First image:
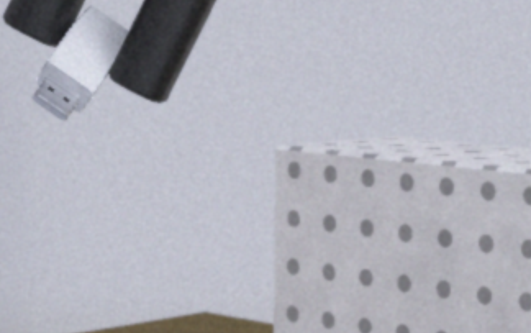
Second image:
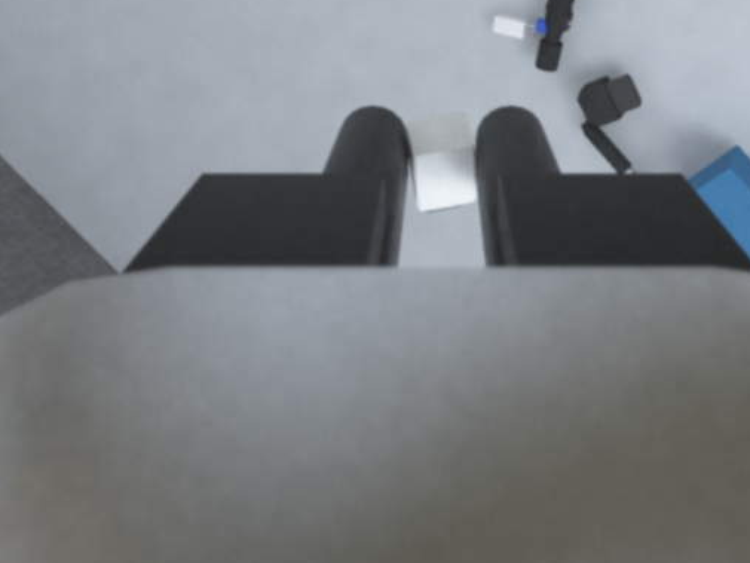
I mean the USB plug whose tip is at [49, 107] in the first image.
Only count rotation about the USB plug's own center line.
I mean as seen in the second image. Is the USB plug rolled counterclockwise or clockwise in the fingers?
Counterclockwise
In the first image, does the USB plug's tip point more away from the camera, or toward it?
Toward
